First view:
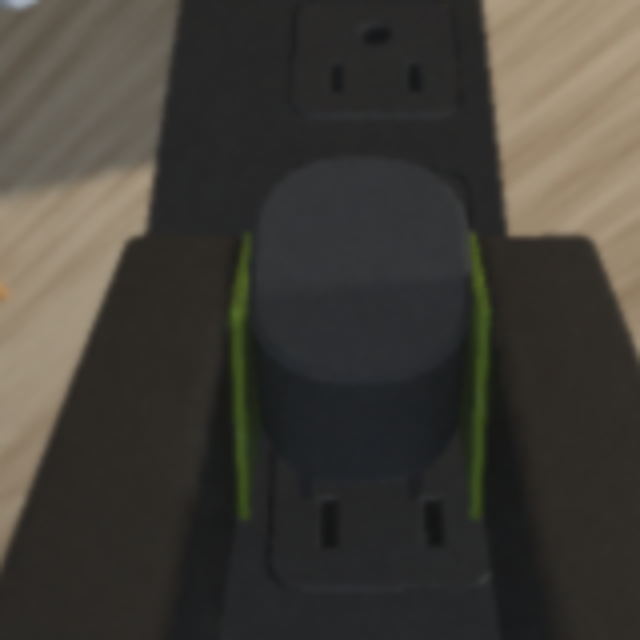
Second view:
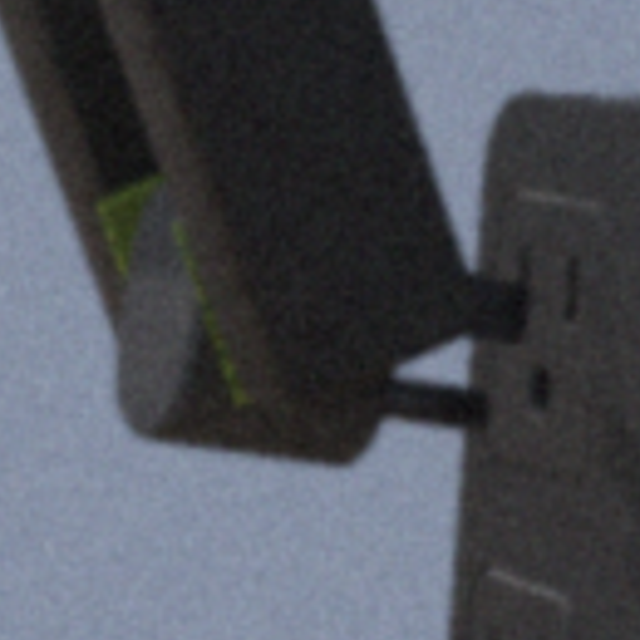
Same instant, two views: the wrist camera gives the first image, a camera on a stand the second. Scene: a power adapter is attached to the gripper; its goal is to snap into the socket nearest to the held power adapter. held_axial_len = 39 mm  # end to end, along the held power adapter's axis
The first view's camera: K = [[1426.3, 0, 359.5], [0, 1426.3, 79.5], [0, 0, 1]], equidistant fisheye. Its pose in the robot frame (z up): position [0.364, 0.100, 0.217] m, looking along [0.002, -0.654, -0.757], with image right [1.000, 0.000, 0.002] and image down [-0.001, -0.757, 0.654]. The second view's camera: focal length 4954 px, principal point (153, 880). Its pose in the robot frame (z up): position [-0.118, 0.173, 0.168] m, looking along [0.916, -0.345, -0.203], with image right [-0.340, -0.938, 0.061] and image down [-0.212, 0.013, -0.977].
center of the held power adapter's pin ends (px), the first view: (360, 441)
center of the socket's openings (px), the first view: (380, 486)
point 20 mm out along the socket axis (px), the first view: (382, 391)
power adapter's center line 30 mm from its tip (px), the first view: (359, 306)
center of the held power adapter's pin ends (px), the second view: (493, 357)
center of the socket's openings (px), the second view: (542, 334)
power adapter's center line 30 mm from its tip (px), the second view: (234, 317)
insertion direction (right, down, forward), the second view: [0.94, -0.01, 0.35]
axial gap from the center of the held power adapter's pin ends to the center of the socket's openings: 6.7 mm
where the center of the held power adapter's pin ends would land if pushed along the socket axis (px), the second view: (550, 358)
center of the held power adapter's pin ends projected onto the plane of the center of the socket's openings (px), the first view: (360, 471)
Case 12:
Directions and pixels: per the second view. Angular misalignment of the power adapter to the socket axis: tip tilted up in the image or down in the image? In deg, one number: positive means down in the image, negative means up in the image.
7
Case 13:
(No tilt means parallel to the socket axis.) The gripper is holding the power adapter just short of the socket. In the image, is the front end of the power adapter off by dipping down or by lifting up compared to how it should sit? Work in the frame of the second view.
down
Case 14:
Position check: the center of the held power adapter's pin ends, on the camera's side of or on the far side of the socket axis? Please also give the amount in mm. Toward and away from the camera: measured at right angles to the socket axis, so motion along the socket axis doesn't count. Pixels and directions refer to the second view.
camera's side, 2.3 mm
